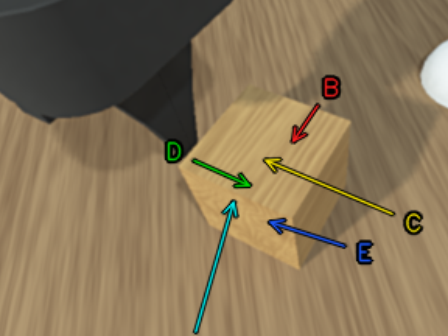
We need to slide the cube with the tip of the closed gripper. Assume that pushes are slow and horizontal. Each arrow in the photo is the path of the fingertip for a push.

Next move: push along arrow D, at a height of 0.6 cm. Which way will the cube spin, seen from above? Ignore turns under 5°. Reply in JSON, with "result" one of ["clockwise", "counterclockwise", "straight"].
{"result": "straight"}

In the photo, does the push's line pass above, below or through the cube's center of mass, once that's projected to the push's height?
Through it

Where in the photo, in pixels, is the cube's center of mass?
[274, 177]

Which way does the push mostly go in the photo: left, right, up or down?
right

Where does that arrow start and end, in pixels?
From [193, 160] to [249, 185]
